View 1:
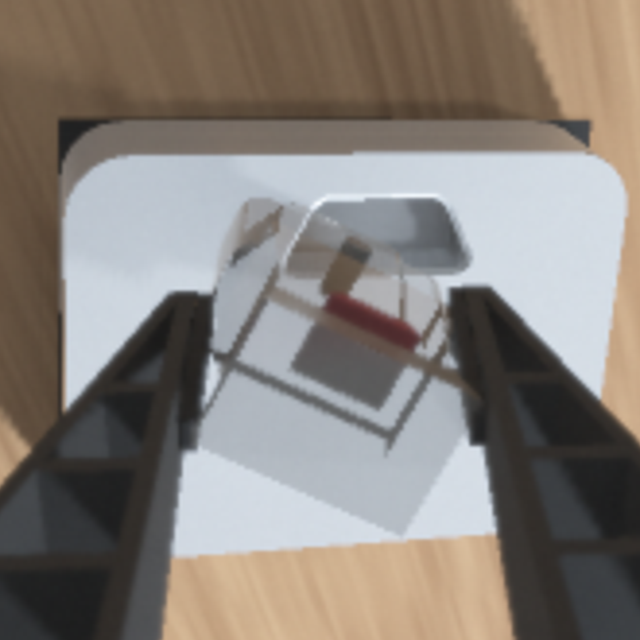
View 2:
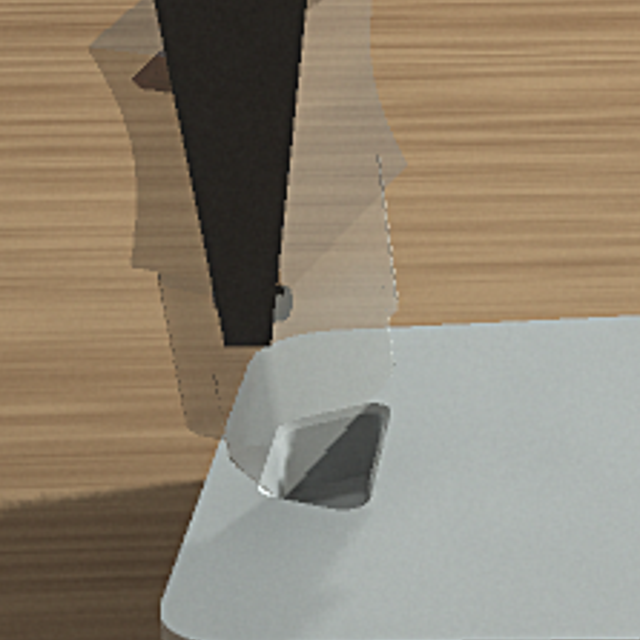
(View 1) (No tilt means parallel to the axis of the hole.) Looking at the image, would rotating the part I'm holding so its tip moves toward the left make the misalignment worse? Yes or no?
No

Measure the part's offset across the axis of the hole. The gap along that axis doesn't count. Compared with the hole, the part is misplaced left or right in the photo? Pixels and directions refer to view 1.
Left

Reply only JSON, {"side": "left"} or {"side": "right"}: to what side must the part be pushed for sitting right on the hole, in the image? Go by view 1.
{"side": "right"}

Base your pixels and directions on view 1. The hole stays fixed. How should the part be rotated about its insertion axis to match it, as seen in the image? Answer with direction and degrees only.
counterclockwise 24 degrees

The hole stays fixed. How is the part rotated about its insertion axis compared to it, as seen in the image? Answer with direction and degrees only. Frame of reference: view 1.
clockwise 24 degrees

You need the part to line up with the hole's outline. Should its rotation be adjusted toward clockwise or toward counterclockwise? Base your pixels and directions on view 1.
It should be adjusted toward counterclockwise.

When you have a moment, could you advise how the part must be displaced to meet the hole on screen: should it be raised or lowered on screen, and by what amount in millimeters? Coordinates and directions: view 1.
Lowered, 1 mm

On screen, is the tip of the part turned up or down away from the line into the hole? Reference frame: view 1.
down

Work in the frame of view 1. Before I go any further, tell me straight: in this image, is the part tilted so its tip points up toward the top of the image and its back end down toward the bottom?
No

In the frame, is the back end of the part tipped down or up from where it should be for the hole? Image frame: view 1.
up
